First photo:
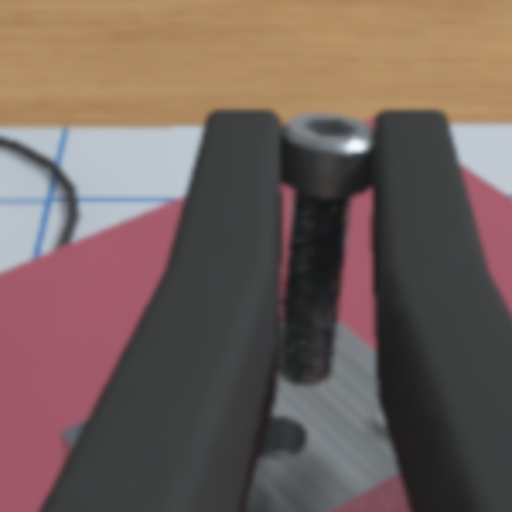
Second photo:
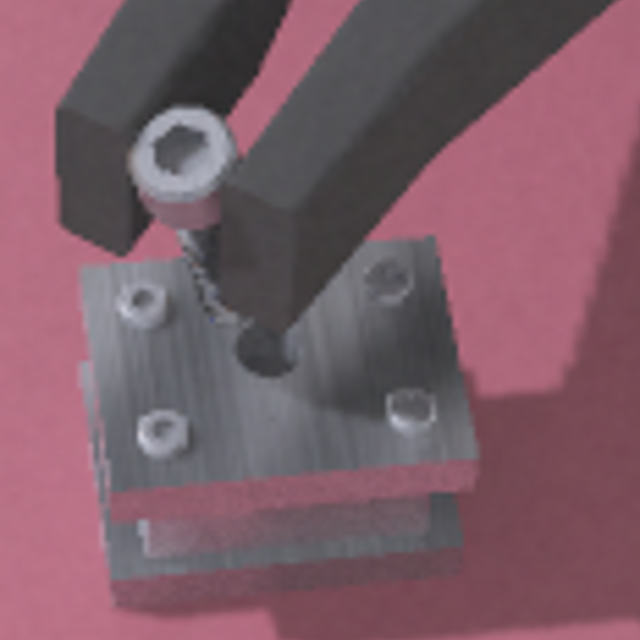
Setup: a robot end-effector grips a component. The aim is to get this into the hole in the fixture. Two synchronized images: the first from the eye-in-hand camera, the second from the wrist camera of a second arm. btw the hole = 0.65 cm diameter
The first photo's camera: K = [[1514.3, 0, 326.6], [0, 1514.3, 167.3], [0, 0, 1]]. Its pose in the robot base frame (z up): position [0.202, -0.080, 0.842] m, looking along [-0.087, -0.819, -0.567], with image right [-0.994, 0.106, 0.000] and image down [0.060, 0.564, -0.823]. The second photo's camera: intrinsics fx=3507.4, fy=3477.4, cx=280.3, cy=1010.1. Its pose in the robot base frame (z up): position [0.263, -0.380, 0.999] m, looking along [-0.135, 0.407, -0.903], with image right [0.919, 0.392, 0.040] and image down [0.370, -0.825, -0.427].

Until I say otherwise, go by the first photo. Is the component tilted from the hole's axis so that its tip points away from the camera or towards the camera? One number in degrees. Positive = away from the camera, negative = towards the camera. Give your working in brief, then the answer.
If it were straight, the component would be seen about 48° from end-on
It's seen about 61° from end-on
Its top leans 61 - 48 = 13° away from the camera, so its tip points towards the camera
Answer: -13

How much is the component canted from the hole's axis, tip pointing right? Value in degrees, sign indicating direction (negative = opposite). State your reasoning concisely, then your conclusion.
Tip at (303, 372)
20 mm back along its center line: (323, 193)
If it were straight, that would be at (301, 215)
The difference has a component of 22.8 px right
At about 10.38 px/mm, that's 22.8 / 10.38 = 2.2 mm
Its top leans asin(2.2 / 20) = 6° that way, so its tip points left
Answer: -6

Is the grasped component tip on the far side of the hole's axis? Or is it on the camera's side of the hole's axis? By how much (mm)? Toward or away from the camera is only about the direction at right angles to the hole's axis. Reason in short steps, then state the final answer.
The first photo: tip at (303, 372), hole at (276, 437)
The second photo: tip at (236, 301), hole at (268, 349)
Let g be the gap along the axis, d the offset away from the first photo's camera, and s the offset to the right in the first photo
s ≈ 2.9 mm
In the first photo it looks 6.5 mm out along the axis: 0.71 g + 0.7 d - 0.01 s = 6.5
In the second photo it looks 4.2 mm out along the axis: 0.59 g - 0.74 d + 0.34 s = 4.2
Solving: g = 7.5 mm, d = 1.7 mm
Answer: far side, 1.7 mm
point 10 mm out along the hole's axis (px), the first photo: (275, 365)
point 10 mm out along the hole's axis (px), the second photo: (272, 284)
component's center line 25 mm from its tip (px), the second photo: (185, 162)
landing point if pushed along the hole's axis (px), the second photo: (233, 349)
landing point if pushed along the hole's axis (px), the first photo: (303, 425)

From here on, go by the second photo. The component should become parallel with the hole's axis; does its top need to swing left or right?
right

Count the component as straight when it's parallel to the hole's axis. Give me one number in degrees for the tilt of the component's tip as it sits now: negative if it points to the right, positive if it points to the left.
-11°
